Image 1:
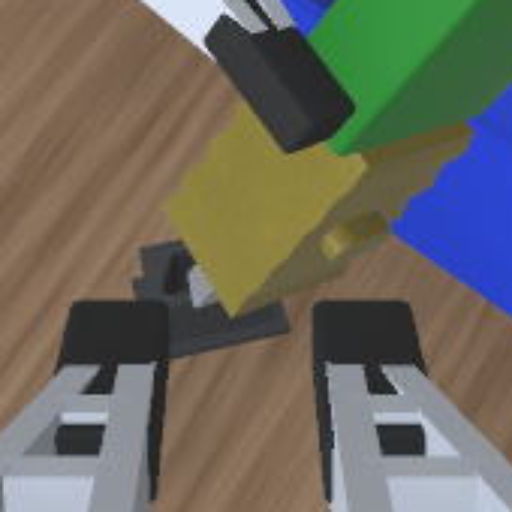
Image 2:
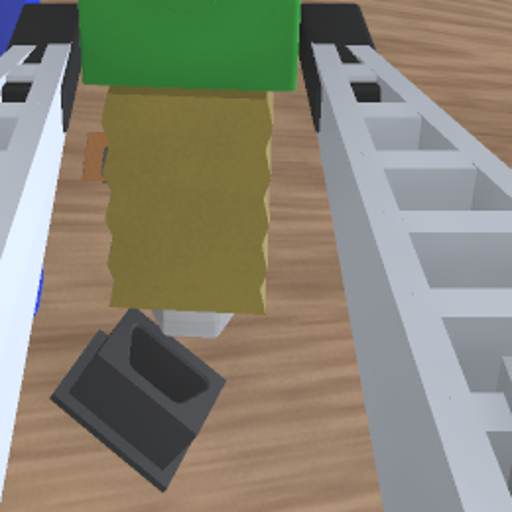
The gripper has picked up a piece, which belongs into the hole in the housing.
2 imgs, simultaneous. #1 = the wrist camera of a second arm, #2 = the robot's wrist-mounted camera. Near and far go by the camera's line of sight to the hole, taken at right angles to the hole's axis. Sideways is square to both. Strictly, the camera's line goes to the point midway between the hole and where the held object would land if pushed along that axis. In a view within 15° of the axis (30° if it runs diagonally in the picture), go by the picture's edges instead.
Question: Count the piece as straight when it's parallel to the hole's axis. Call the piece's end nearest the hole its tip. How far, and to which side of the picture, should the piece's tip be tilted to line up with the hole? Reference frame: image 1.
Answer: 29° to the right
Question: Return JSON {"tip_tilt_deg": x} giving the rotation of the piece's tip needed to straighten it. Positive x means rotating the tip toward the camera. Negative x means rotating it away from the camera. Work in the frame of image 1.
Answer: {"tip_tilt_deg": -4}
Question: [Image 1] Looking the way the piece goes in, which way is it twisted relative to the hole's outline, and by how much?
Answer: Counterclockwise, 20°
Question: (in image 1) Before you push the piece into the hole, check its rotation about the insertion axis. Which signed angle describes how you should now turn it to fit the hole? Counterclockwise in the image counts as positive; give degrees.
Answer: -20°
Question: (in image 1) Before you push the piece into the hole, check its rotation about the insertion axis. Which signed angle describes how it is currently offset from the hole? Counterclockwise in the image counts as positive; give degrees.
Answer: +20°
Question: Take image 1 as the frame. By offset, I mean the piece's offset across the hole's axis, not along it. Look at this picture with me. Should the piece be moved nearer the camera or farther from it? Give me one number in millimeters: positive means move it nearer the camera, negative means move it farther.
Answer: -6.3 mm
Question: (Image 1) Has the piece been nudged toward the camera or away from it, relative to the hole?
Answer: Toward it
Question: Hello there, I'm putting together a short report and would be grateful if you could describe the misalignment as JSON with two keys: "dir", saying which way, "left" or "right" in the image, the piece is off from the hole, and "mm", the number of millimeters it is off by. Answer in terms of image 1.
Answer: {"dir": "right", "mm": 1.5}
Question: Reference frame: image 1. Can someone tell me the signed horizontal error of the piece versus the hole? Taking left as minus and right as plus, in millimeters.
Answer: +1.5 mm
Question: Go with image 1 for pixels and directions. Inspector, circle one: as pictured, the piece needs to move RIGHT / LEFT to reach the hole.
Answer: Left
